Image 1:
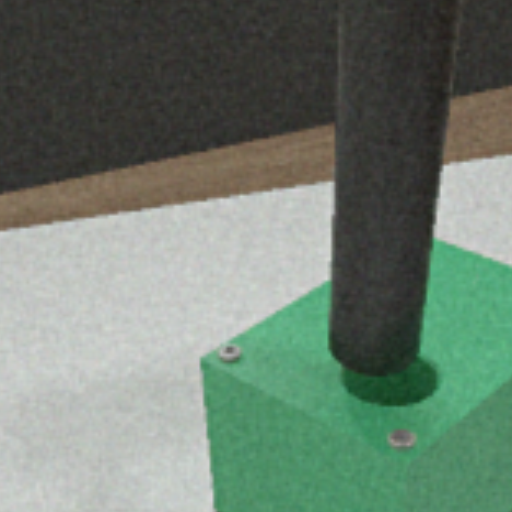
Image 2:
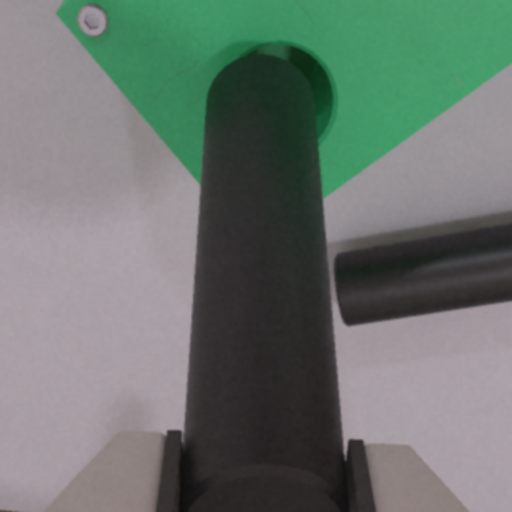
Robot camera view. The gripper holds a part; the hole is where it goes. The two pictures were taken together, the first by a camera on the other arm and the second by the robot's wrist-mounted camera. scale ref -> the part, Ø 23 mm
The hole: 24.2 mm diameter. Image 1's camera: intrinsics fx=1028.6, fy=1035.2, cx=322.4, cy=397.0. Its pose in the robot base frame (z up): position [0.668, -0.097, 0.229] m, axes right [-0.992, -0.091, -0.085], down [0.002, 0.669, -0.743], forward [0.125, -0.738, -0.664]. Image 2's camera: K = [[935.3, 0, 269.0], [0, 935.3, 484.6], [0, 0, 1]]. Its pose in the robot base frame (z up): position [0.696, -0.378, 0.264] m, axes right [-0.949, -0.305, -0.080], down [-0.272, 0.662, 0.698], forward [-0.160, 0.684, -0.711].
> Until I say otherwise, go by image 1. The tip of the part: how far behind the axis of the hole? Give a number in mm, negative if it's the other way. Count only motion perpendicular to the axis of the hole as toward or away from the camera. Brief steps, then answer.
Image 1: tip at (373,347), hole at (390,375)
Image 2: tip at (260,106), hole at (278,104)
Let g be the gap along the axis, d the offset away from image 1's camera, and s the offset to the right in image 1
s ≈ -4.5 mm
In image 1 it looks 6.8 mm out along the axis: 0.82 g + 0.58 d + 0.01 s = 6.8
In image 2 it looks 0.1 mm out along the axis: 0.31 g - 0.89 d + 0.33 s = 0.1
Solving: g = 7.7 mm, d = 0.9 mm
Answer: 0.9
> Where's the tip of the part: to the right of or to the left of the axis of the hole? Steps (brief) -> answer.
Tip at (373,347), hole at (390,375)
Gap along the axis ≈ 7.6 mm
Pushed straight in, it lands at (373,372)
Its miss has a component of 17.7 px to the left
Scale that way ≈ 3.97 px/mm
Offset = 17.7 / 3.97 = 4.5 mm
Answer: Left
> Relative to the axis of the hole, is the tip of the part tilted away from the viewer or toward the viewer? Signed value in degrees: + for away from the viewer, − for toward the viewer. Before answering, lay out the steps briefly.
If it were straight, the part would be seen about 56° from end-on
It's seen about 47° from end-on
Its rear end leans 56 - 47 = 9° toward the viewer, so its tip points away from the viewer
Answer: 9
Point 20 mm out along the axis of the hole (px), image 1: (393,306)
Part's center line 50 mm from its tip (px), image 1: (387,174)
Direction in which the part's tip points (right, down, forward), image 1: [-0.02, 0.70, 0.71]
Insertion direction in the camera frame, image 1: [0.01, 0.80, 0.60]
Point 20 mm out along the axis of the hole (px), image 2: (280,137)
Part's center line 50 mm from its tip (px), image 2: (261,246)
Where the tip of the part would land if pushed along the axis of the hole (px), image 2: (260,94)
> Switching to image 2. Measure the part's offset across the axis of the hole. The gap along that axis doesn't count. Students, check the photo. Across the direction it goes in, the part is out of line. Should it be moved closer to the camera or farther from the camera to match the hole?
Farther
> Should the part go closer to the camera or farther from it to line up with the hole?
Farther
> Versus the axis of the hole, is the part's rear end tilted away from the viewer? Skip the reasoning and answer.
Yes
